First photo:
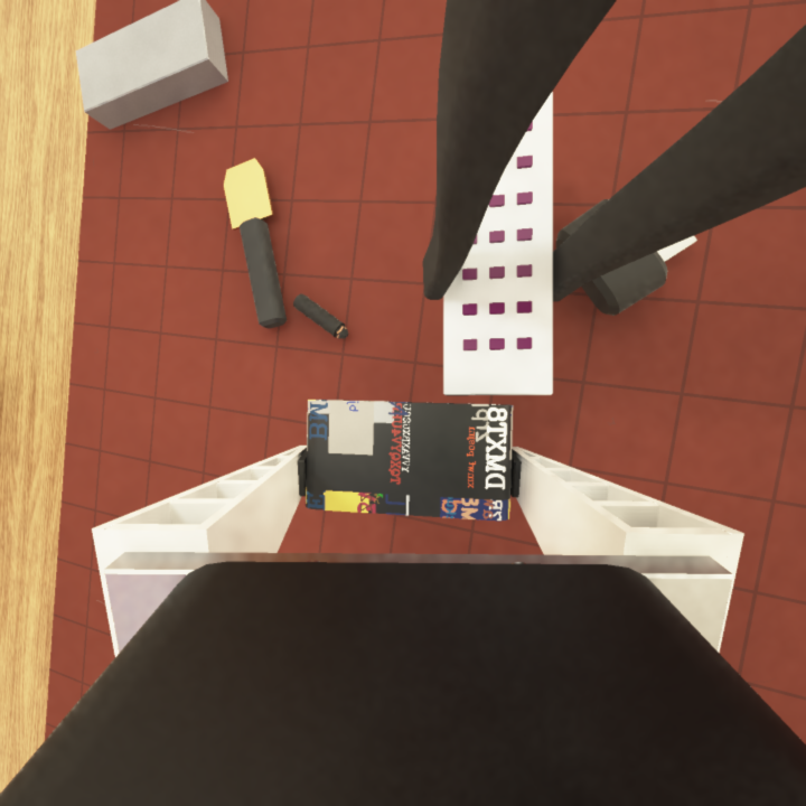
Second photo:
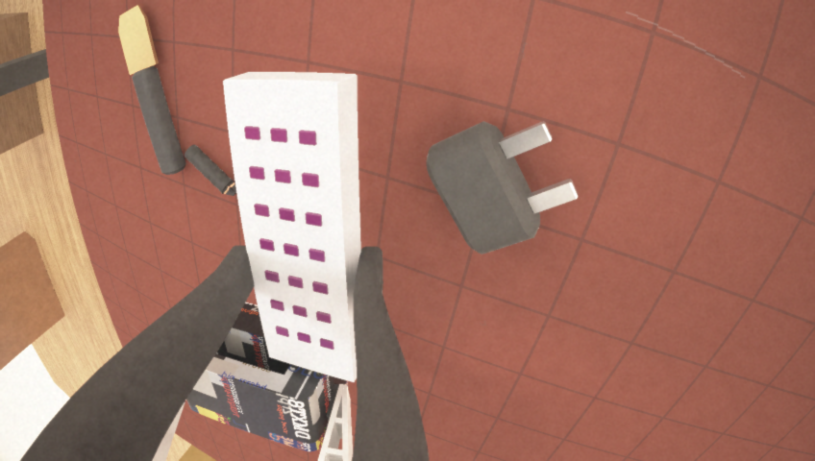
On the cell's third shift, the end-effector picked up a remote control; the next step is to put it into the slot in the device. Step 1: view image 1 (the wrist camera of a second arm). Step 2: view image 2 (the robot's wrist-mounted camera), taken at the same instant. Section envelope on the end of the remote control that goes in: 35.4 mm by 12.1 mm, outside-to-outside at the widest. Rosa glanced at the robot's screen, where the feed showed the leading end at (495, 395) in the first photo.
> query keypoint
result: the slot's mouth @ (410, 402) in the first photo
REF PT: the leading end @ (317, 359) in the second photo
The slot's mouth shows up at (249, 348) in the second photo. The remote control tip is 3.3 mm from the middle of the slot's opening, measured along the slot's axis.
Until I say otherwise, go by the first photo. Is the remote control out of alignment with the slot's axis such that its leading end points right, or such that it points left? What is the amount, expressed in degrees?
Right, 2°
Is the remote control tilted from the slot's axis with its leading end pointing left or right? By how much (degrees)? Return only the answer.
Right, 2°
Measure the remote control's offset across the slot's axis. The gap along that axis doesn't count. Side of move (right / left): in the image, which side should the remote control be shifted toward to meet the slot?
Left
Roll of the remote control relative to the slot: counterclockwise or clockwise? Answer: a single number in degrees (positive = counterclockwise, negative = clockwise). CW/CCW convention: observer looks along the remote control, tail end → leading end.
-4
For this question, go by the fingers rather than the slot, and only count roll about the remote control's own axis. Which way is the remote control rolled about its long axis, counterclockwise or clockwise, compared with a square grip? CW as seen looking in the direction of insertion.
Clockwise
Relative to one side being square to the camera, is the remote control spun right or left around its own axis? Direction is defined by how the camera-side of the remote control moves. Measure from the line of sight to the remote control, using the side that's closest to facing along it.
Right
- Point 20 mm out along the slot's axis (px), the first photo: (411, 346)
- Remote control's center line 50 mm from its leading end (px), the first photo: (495, 252)
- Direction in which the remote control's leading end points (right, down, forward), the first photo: [0.00, 1.00, 0.01]
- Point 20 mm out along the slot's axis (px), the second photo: (241, 310)
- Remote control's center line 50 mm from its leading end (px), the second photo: (302, 248)
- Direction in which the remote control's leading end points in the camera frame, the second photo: [-0.02, 0.87, 0.49]
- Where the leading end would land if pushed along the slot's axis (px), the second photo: (317, 365)
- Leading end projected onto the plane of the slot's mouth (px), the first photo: (495, 404)
